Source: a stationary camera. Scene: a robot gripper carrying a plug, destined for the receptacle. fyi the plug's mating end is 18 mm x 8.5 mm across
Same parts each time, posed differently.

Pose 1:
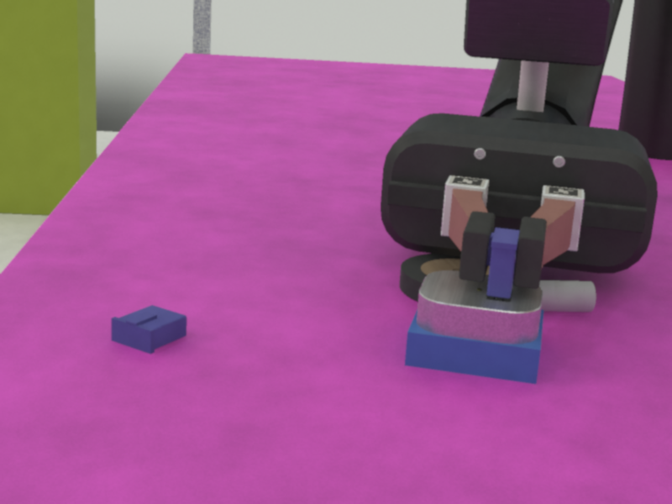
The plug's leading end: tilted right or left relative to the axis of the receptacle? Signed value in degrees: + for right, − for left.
0
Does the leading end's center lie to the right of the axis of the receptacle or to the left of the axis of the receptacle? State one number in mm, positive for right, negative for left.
0.0
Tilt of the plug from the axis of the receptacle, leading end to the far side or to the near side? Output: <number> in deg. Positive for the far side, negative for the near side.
0
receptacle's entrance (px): (499, 292)

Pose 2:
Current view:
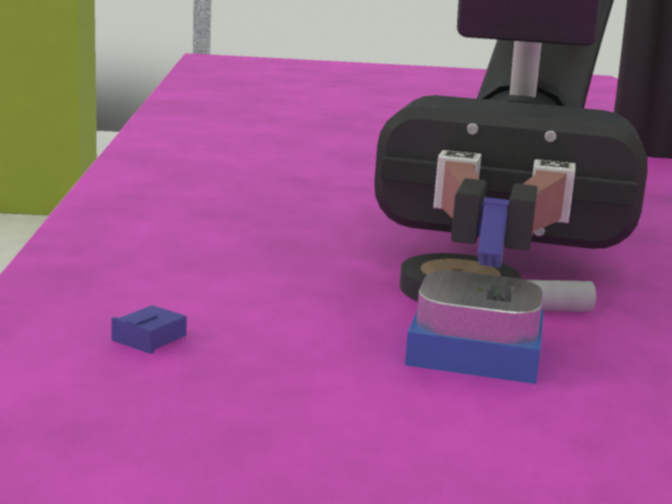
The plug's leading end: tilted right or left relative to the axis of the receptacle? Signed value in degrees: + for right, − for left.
-1
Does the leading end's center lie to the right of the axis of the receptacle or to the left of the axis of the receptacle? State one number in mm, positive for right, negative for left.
-4.9
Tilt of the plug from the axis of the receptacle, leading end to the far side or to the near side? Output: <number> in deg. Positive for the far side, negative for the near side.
-32
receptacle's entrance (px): (499, 292)

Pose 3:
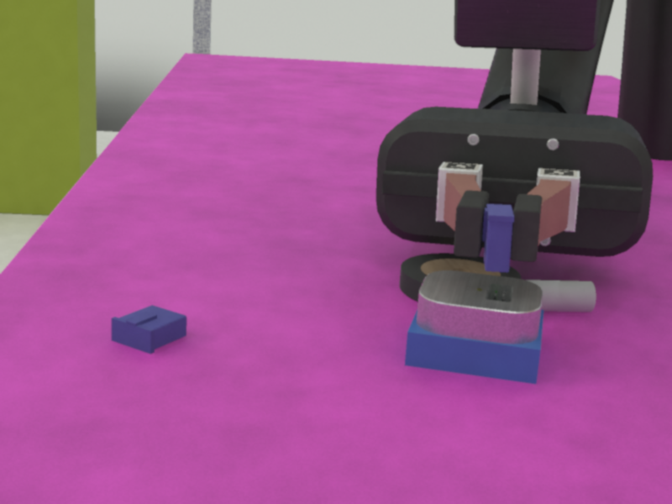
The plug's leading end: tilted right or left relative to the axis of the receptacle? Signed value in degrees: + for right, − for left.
2
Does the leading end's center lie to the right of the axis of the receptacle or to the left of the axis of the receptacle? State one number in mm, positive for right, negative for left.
-2.4
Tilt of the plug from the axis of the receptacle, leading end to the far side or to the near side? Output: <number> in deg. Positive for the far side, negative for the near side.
-2
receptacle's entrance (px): (499, 292)

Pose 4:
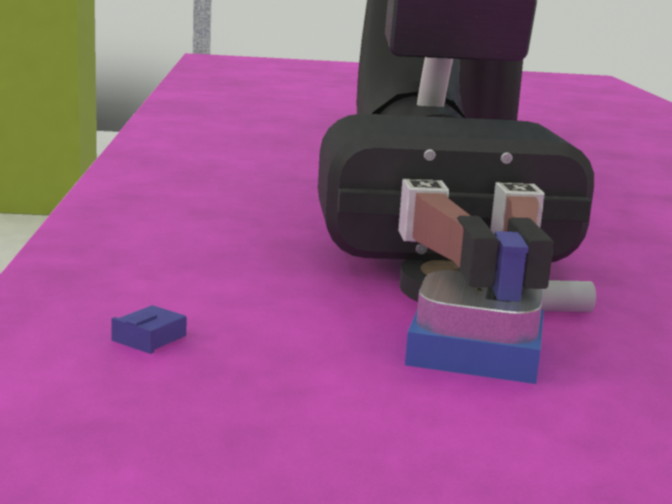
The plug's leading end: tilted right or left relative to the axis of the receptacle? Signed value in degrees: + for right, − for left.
0
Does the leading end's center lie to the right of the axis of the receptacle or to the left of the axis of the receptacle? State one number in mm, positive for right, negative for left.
2.0
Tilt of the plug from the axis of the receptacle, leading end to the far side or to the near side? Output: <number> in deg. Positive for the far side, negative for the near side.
0
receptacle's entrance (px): (499, 292)

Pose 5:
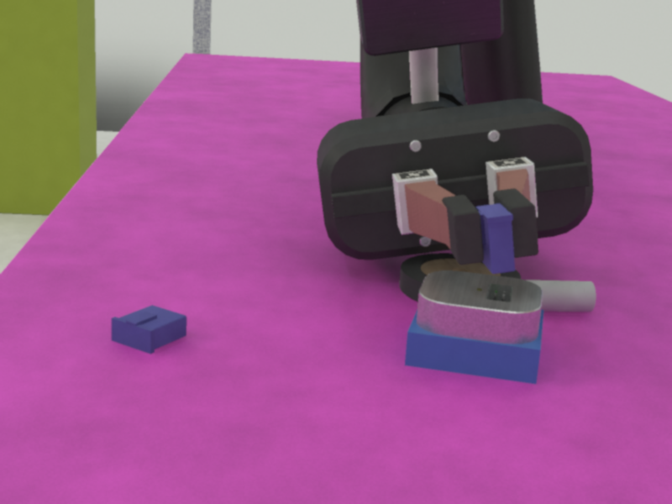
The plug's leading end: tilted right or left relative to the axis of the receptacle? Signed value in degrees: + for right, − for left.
11
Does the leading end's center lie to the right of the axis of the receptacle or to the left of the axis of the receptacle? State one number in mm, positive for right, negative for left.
-1.5
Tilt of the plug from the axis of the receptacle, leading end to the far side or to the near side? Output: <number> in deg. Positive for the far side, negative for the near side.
0
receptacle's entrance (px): (499, 292)

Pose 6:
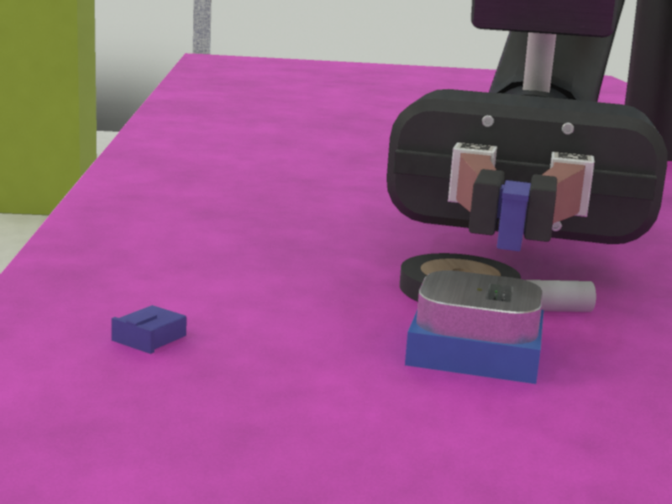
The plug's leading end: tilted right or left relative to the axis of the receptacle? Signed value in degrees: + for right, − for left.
-1
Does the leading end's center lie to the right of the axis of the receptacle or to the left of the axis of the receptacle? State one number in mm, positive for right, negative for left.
1.7
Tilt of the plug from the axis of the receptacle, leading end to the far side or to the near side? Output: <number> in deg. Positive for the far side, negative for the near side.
1
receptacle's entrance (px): (499, 292)

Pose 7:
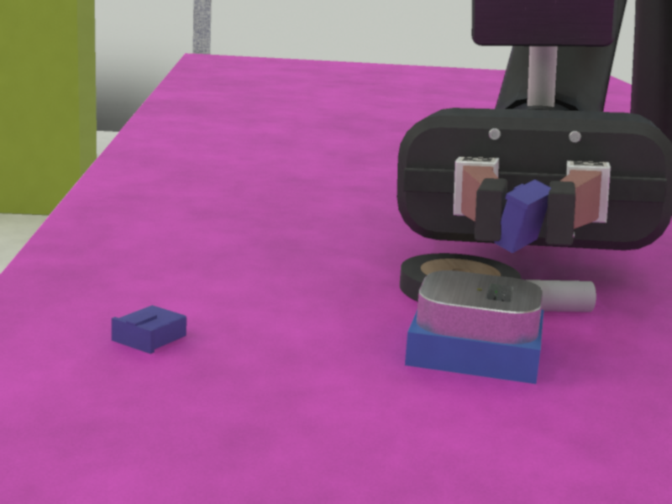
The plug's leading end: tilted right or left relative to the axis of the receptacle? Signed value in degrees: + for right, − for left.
-10
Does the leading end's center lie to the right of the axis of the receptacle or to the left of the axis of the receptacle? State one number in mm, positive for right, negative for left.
3.7
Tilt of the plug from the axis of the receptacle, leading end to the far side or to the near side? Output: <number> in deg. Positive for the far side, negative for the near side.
13
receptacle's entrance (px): (499, 292)

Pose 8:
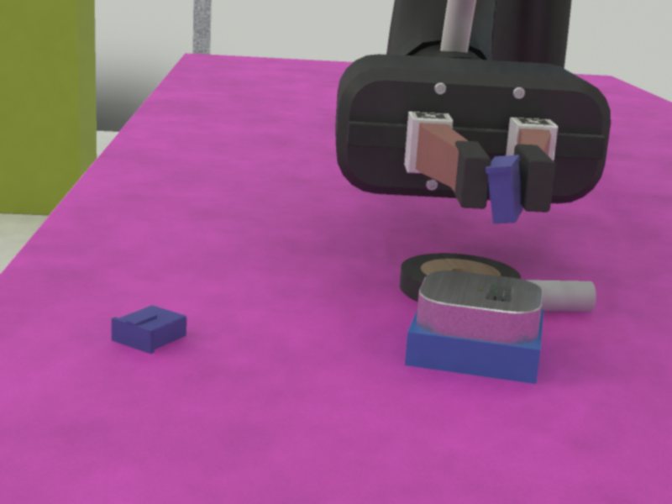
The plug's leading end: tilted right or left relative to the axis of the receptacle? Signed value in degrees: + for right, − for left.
11
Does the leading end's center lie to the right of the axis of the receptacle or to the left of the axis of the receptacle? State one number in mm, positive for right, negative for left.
0.0
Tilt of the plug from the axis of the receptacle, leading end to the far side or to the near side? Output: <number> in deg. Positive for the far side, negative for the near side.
0
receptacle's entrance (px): (499, 292)
